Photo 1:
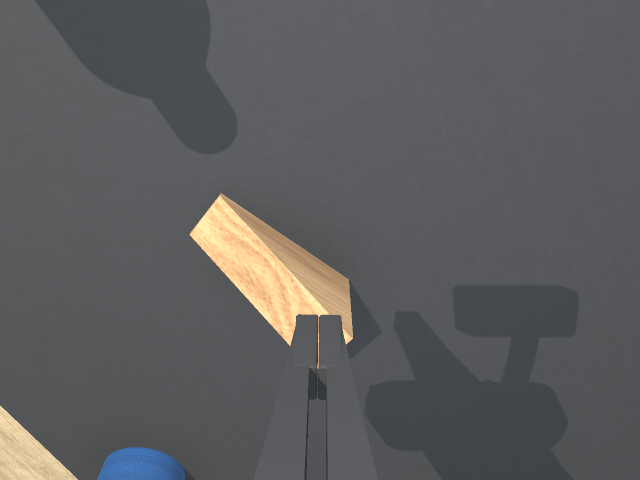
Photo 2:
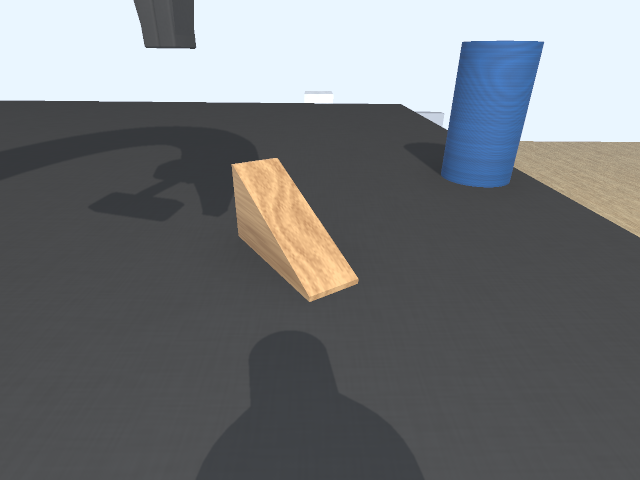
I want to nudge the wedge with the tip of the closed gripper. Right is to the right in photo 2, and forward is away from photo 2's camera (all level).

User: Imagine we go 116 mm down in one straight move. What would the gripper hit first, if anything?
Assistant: The table
